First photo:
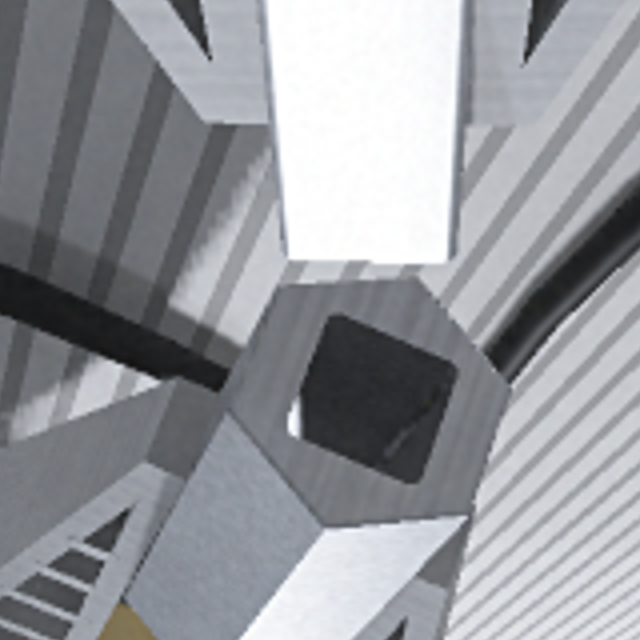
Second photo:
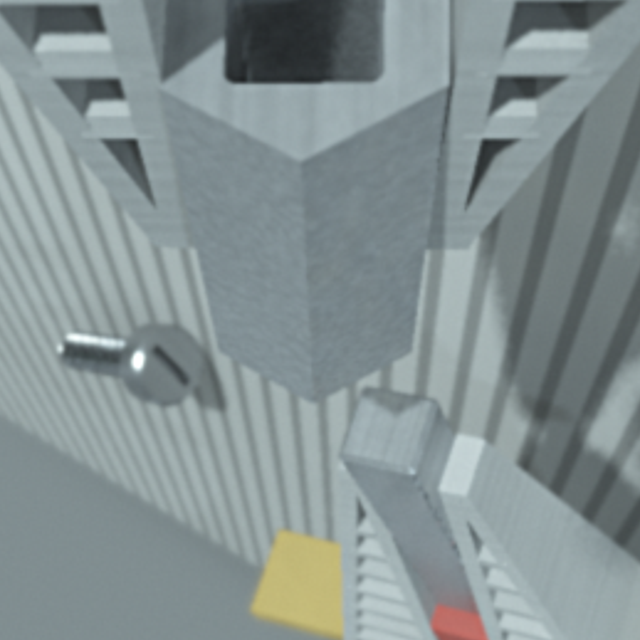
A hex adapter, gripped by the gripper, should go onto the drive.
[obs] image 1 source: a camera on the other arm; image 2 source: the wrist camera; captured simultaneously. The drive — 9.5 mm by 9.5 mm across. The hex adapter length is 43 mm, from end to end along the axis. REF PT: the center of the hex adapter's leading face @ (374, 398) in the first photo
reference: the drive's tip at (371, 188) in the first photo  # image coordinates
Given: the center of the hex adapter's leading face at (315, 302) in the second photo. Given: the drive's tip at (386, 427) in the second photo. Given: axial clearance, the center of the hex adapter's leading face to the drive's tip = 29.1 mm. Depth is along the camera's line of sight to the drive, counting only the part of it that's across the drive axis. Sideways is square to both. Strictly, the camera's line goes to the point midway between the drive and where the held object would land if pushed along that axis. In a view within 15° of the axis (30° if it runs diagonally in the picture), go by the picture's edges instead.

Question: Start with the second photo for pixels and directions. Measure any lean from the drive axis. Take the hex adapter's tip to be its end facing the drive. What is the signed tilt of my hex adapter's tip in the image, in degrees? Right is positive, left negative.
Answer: -11°
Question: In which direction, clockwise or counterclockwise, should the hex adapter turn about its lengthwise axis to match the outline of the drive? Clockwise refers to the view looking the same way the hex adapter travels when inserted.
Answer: Clockwise
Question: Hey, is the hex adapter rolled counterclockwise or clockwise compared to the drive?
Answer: Counterclockwise
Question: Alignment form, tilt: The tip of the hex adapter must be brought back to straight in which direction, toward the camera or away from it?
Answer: The tip must be brought back 12° toward the camera.
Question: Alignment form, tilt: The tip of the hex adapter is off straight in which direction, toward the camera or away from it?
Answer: The tip is off straight by 12° away from the camera.
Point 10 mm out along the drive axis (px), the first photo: (372, 270)
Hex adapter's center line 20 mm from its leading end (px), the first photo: (303, 497)
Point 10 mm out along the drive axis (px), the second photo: (365, 389)
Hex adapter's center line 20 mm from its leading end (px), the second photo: (311, 195)
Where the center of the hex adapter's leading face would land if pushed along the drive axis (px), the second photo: (386, 427)
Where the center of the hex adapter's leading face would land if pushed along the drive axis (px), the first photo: (371, 189)
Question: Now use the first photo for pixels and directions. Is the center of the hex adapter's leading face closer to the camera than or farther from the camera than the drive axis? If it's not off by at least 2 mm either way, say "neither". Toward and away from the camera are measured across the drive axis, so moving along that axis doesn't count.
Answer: neither
